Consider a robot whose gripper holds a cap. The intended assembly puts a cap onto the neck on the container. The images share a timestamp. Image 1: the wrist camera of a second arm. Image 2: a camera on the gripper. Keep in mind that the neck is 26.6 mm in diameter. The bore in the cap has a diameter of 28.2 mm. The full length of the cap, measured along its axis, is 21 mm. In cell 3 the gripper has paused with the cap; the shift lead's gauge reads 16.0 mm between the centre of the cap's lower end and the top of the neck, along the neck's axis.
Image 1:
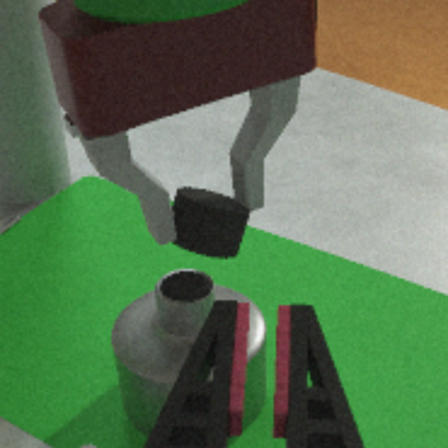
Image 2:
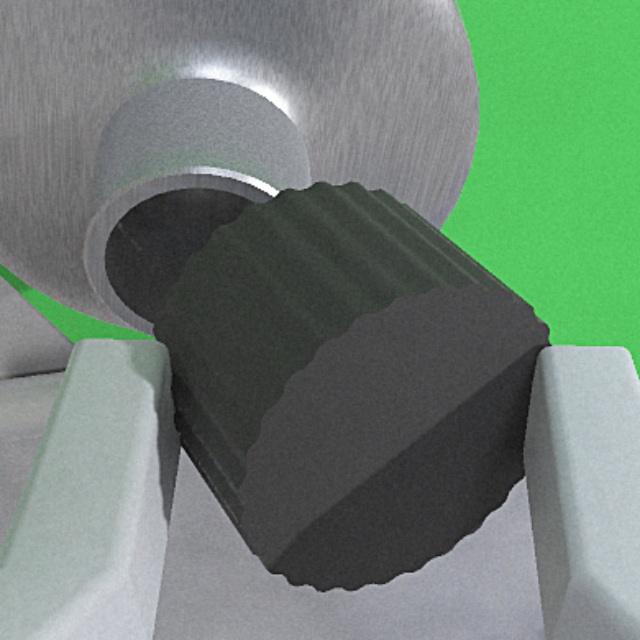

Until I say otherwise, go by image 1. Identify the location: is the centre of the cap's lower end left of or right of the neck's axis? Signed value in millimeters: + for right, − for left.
9
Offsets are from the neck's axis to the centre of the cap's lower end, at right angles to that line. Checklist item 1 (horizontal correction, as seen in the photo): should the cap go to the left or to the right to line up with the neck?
Left
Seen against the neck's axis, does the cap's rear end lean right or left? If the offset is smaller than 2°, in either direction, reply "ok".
right
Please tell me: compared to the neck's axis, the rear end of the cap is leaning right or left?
right
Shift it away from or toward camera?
Toward
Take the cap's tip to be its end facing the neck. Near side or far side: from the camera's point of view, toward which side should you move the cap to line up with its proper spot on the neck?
Near side
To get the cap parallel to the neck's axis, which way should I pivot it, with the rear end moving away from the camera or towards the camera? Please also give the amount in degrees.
towards, 17°
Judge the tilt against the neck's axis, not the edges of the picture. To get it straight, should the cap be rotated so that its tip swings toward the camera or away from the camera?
Away from the camera
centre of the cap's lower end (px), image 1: [201, 244]
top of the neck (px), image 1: [184, 285]
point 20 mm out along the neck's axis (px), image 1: [181, 248]
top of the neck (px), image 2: [201, 266]
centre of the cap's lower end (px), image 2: [303, 332]
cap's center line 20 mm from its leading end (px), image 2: [404, 443]
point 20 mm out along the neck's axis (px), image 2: [198, 392]
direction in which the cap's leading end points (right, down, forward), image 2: [-0.50, -0.54, 0.68]
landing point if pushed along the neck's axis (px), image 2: [297, 234]
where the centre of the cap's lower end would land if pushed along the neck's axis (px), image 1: [203, 273]
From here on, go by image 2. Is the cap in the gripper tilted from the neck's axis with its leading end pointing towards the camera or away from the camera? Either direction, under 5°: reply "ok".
away
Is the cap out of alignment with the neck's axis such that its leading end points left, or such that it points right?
left
